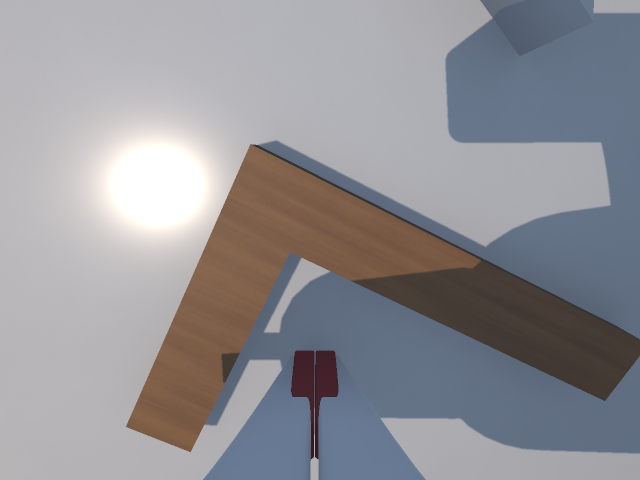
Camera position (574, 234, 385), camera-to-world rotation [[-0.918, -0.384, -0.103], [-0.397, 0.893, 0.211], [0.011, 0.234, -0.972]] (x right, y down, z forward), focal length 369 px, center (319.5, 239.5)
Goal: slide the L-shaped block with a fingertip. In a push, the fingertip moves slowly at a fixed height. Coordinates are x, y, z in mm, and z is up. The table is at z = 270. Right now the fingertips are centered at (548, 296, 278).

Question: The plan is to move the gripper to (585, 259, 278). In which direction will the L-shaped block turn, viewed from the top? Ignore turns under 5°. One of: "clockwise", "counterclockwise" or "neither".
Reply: clockwise

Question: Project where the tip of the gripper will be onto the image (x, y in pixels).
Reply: (248, 219)

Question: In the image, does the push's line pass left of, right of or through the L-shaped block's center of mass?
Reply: Left of it
